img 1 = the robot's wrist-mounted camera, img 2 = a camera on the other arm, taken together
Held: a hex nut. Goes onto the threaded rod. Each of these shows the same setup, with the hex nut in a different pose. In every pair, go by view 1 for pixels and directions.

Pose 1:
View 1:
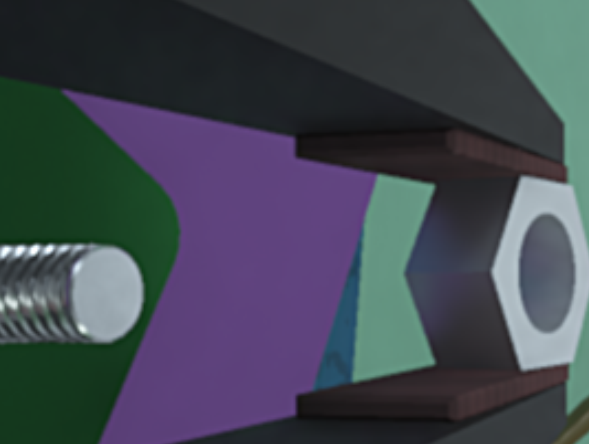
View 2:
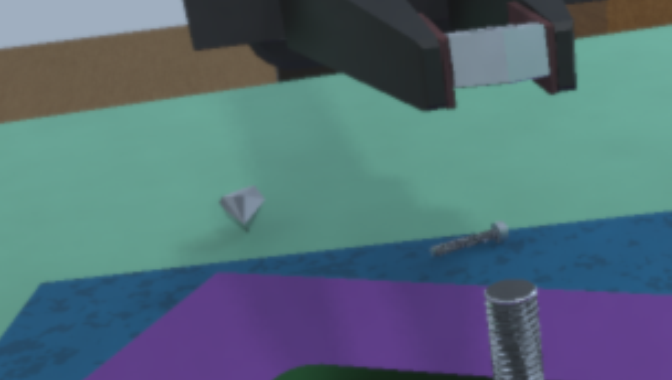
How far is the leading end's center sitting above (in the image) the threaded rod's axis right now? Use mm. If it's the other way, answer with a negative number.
1.8
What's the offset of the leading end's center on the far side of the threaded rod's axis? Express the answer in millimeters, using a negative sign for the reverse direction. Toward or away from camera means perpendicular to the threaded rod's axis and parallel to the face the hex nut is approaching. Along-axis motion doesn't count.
-2.3
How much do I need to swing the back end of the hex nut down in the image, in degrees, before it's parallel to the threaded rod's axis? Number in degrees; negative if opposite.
-0.1
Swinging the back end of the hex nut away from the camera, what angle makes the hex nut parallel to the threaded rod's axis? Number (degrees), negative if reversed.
9.4
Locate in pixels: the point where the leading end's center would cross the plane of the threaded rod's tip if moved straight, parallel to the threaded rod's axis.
(94, 278)

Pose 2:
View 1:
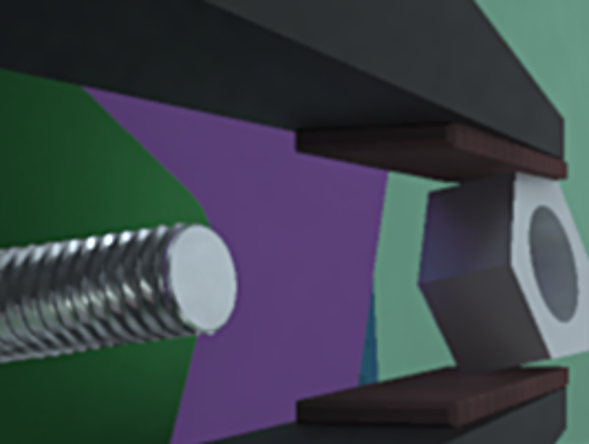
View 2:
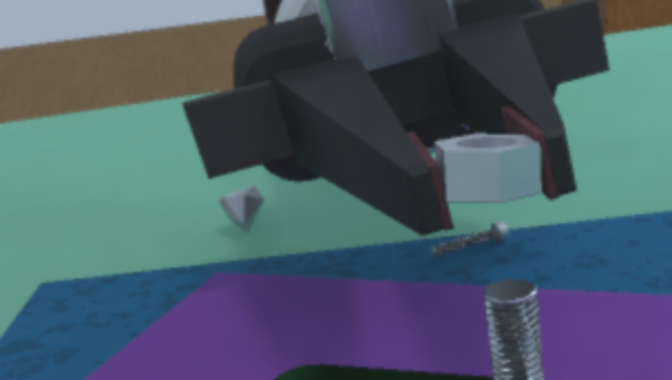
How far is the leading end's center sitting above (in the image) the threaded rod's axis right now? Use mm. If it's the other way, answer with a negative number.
-4.4
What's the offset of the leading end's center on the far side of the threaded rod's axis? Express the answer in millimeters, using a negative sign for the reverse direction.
6.3
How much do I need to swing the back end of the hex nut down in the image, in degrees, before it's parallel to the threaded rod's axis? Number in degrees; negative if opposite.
4.6
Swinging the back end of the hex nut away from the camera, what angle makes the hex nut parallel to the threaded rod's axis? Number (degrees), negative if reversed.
6.4
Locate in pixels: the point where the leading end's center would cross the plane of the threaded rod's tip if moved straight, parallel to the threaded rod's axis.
(244, 313)

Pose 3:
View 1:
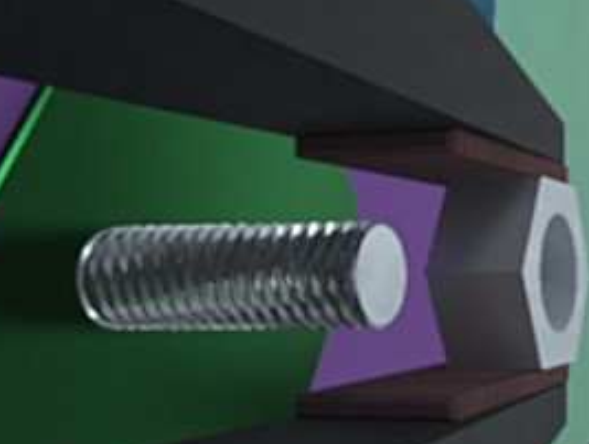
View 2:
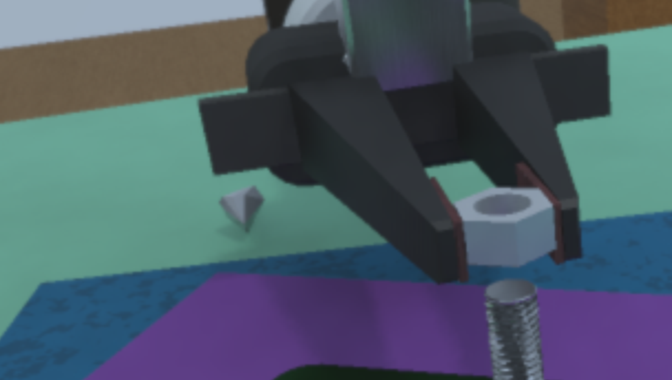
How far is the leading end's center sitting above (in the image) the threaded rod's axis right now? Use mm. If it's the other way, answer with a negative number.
0.0
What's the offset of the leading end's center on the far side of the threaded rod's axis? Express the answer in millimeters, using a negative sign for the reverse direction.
0.0
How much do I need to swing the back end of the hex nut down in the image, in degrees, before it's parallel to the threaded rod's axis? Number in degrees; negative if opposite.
0.0
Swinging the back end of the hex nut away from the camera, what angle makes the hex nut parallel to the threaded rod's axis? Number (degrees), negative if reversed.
0.0
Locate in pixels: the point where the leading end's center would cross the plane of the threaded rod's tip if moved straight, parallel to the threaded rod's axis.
(382, 275)

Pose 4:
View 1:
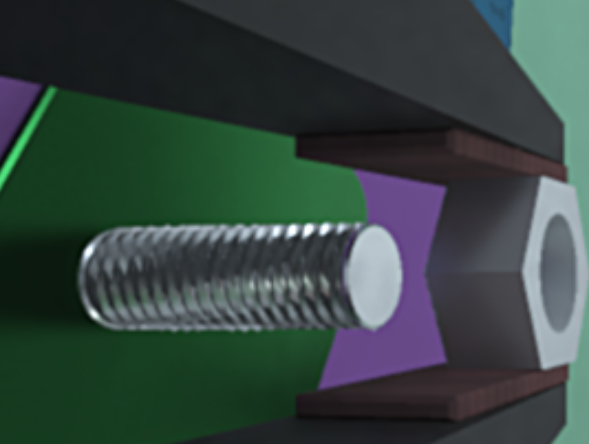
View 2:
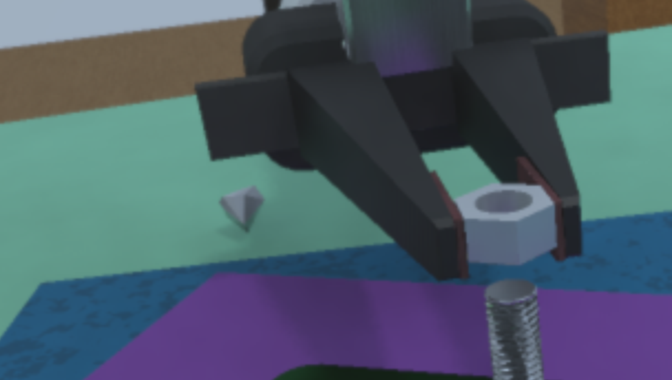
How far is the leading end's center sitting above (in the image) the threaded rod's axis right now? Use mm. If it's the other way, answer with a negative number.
0.1
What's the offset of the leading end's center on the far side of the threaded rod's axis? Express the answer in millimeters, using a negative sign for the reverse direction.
0.2
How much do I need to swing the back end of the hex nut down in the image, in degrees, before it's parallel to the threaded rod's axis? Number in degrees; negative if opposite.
0.1
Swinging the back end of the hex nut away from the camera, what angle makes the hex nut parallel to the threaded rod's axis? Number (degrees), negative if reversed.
-2.0
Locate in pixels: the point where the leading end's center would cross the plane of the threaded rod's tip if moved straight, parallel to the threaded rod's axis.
(377, 275)
